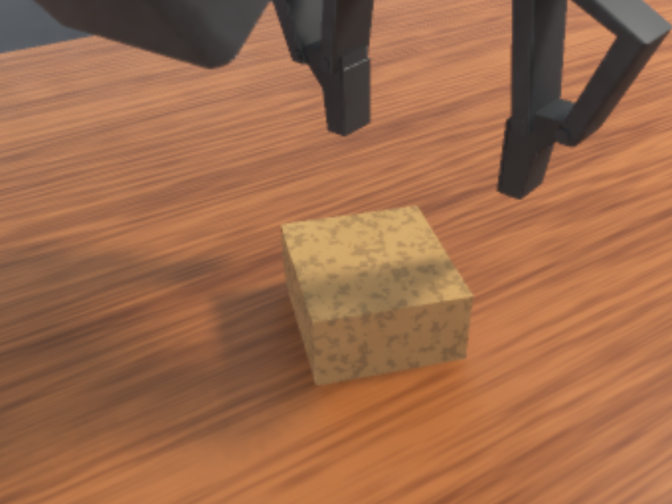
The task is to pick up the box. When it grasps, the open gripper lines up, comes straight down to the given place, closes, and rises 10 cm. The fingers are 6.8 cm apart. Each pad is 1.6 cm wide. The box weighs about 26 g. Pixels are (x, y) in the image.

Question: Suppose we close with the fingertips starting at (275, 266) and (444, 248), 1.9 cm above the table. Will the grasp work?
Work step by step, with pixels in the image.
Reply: Way in: clear.
The fingers overlap it by 1.0 cm from their tips.
Width at the pads: 5.7 cm
Once gripped, the pads press on it head-on.
Weight: about 26 g
Center of mass: (370, 289), 1.6 cm horizontally from the middle of where it's gripped
The pads can hold that.
Answer: Yes
